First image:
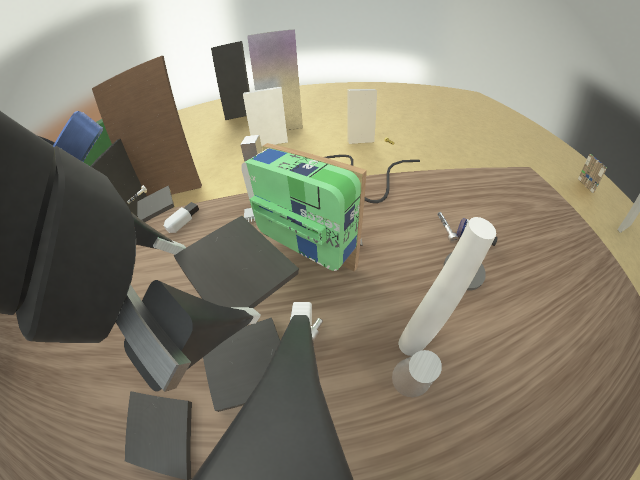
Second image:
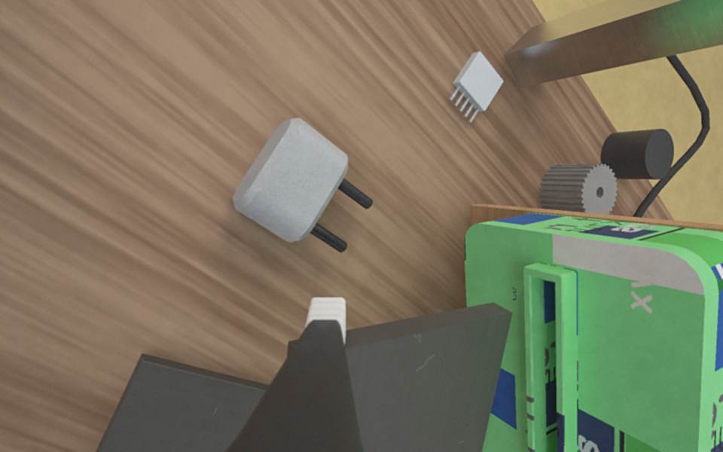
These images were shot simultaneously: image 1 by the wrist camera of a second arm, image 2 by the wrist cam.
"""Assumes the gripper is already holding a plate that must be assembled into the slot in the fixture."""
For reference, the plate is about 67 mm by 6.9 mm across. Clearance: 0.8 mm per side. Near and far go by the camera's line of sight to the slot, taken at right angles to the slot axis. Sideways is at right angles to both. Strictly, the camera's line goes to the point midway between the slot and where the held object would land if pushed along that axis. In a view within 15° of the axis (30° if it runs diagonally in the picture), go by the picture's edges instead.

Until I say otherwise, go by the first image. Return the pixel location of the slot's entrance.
(282, 220)
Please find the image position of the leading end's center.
(267, 242)
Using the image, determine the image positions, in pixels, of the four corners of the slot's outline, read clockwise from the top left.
(252, 202), (317, 233), (318, 241), (254, 210)
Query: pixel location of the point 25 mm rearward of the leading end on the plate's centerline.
(240, 260)
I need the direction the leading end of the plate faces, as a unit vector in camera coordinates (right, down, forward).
[0.68, -0.49, 0.55]
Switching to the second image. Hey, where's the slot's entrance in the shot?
(543, 387)
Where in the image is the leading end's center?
(481, 410)
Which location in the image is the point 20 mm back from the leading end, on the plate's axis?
(430, 429)
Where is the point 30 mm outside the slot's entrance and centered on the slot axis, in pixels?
(468, 421)
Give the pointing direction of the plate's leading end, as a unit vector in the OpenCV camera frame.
[0.84, -0.04, 0.54]
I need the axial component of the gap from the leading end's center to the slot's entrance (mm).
21
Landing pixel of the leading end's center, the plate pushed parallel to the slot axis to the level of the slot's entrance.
(530, 388)
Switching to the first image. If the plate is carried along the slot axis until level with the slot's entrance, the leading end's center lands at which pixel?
(285, 226)
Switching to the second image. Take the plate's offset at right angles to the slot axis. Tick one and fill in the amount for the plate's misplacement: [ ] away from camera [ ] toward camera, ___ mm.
Away from camera, 6 mm
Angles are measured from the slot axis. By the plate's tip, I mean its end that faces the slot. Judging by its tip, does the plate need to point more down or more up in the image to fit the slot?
up
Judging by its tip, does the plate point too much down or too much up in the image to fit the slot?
down
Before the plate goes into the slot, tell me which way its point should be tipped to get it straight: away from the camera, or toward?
Toward
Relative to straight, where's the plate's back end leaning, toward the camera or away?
It's leaning toward the camera.
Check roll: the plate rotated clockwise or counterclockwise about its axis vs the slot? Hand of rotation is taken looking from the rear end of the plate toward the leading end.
Clockwise
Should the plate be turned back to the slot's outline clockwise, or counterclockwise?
counterclockwise
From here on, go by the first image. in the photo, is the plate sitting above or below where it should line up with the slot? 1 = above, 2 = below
2
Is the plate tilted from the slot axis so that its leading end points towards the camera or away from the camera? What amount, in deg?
1° towards
